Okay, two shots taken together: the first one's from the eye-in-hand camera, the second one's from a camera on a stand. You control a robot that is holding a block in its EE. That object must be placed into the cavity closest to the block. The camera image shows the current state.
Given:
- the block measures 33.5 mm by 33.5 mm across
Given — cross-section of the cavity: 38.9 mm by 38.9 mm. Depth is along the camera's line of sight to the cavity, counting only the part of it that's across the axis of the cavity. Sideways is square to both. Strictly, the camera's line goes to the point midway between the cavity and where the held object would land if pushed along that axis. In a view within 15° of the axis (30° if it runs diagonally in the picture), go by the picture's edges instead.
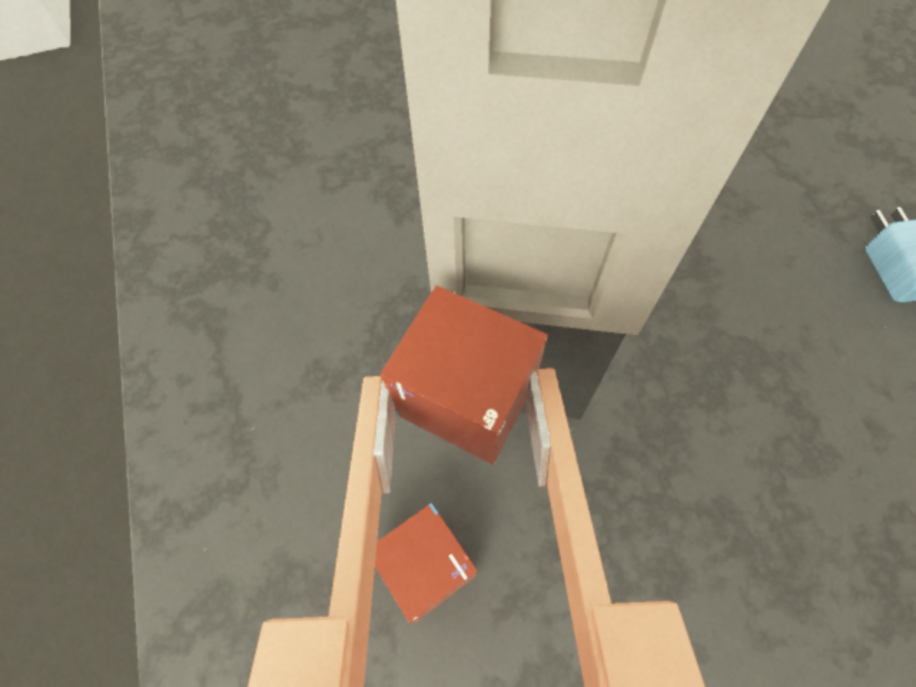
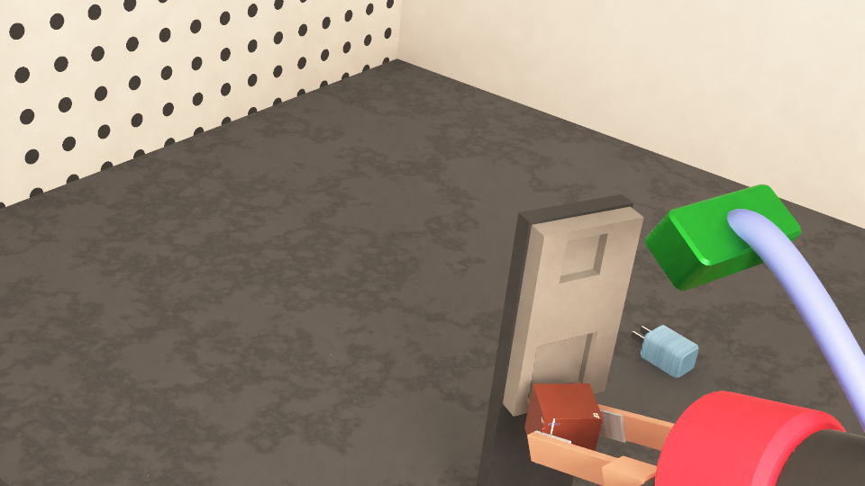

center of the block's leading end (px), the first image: [489, 336]
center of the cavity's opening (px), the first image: [530, 273]
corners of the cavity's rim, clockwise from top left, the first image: [460, 221], [617, 237], [587, 315], [462, 301]
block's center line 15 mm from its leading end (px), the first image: [465, 378]
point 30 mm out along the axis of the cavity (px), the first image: [520, 370]
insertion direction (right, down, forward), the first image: [0.14, -0.89, 0.44]
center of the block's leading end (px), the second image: [556, 405]
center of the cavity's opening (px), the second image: [562, 367]
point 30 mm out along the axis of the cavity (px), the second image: [591, 398]
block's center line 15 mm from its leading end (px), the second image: [562, 423]
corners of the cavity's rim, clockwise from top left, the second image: [539, 348], [594, 334], [583, 386], [529, 401]
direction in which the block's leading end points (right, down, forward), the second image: [-0.12, -0.54, 0.83]
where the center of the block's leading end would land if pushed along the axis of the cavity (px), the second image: [544, 392]
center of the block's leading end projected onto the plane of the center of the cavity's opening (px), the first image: [494, 298]
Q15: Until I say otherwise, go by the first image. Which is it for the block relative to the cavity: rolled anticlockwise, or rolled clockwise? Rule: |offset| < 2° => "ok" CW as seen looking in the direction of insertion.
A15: ok
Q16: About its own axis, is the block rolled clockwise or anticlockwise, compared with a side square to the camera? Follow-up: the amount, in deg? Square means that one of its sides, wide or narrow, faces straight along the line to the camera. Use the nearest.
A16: anticlockwise, 11°
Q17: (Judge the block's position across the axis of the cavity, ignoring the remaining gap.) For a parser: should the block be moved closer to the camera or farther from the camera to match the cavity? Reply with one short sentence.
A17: It should be moved closer to the camera.
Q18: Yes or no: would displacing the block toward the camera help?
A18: Yes
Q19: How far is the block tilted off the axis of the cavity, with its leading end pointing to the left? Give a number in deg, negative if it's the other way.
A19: -20
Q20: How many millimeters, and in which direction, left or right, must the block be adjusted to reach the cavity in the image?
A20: 9.6 mm, right
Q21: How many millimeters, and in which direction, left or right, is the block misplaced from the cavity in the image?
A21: 9.6 mm, left
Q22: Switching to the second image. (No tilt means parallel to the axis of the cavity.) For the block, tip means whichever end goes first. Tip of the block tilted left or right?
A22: Right
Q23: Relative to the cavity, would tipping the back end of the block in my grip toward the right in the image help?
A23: Yes
